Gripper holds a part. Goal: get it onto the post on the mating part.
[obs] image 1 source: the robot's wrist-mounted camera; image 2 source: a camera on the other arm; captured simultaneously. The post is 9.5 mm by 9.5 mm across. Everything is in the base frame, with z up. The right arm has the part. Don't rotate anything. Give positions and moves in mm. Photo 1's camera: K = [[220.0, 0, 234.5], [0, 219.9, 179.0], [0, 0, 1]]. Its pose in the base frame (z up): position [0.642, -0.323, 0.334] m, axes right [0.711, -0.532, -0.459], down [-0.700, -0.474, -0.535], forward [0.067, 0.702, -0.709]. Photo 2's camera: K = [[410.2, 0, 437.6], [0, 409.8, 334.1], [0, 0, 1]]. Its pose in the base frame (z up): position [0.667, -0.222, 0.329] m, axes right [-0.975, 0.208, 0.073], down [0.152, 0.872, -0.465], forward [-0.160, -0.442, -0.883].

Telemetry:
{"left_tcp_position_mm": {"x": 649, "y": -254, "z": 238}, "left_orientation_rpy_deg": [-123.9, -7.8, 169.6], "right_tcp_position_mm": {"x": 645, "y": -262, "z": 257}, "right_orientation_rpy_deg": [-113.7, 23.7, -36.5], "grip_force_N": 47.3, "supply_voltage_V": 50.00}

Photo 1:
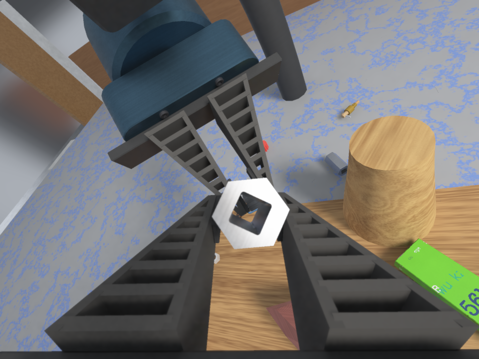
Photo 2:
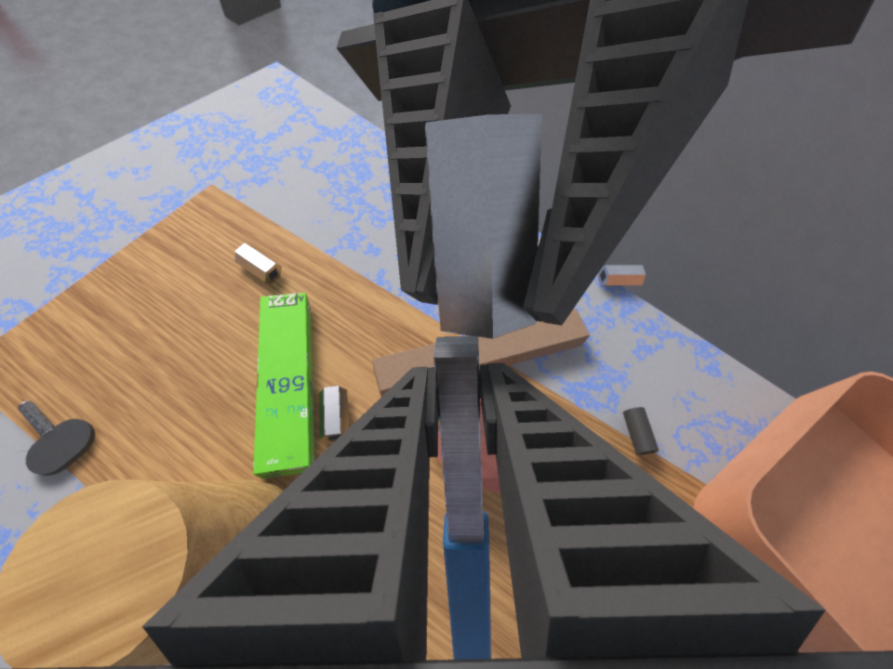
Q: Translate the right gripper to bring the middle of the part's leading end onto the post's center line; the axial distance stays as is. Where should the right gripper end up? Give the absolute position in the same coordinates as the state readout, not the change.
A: {"x": 651, "y": -262, "z": 257}
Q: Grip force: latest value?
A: 47.3 N
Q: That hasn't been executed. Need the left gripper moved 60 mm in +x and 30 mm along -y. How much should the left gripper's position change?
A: {"x": 60, "y": -30, "z": 0}
